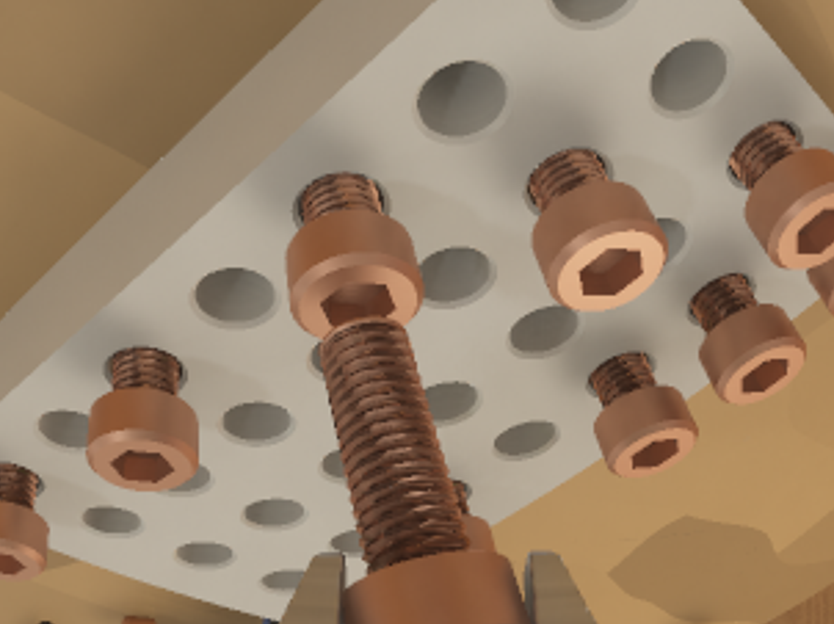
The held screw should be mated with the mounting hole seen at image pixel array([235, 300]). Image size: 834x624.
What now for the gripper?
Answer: Swing the held screw's back end 3° left and 5° toward the camera, pivoting on its leading end. Shift the held screw 18 mm left and 20 mm away from the camera. Then slide it straight in.
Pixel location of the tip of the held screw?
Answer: (363, 342)
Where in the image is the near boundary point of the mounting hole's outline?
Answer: (231, 272)
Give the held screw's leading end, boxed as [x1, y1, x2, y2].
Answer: [319, 314, 407, 367]
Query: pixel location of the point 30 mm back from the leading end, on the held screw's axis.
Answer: (416, 550)
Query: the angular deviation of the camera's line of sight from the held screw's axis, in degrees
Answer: 55°
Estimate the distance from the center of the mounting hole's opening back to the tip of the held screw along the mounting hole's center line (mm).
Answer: 28 mm
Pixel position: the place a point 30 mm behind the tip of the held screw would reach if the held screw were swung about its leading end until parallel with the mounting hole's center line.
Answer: (401, 544)
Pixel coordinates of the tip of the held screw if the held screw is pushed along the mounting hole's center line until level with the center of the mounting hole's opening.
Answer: (338, 201)
